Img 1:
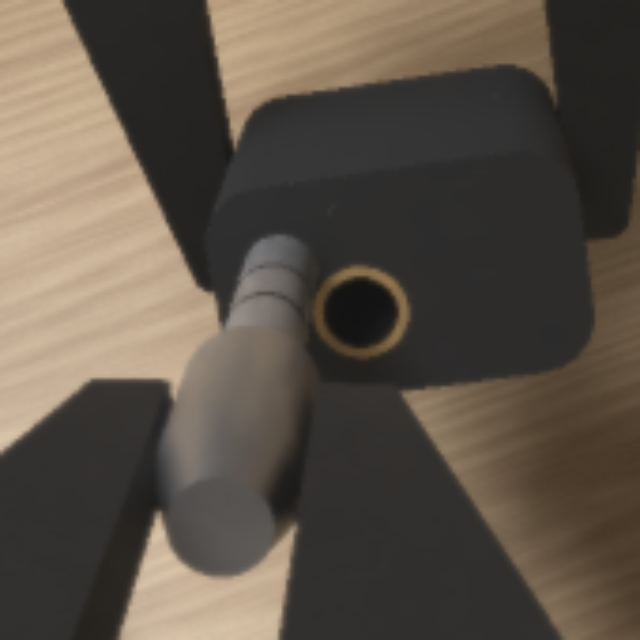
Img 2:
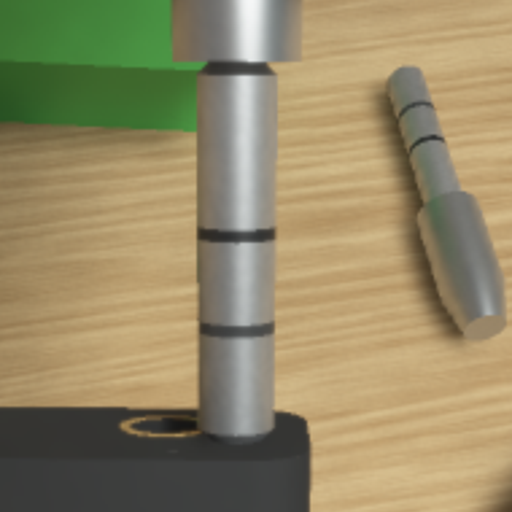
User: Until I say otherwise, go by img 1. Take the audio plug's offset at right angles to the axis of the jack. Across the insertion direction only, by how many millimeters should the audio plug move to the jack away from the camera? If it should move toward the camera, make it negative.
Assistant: +3 mm
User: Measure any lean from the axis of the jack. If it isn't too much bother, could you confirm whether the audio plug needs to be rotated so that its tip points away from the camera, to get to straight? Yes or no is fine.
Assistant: No
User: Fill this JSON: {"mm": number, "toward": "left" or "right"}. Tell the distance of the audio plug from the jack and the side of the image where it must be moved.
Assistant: {"mm": 7, "toward": "right"}
